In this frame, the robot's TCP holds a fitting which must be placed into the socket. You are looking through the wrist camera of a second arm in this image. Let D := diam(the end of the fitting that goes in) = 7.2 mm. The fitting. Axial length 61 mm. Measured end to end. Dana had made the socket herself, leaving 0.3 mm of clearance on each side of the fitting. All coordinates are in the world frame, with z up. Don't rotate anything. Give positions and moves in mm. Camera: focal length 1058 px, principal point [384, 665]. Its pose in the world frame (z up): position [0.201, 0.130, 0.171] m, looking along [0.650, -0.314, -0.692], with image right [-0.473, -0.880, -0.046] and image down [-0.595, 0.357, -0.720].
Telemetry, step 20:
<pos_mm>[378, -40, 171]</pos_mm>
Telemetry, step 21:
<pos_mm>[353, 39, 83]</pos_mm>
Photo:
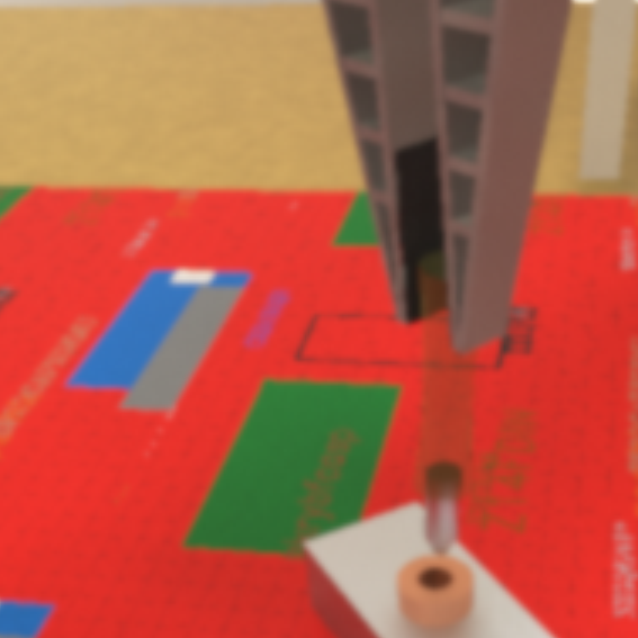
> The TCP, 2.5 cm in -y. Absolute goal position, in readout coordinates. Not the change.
[353, 14, 83]
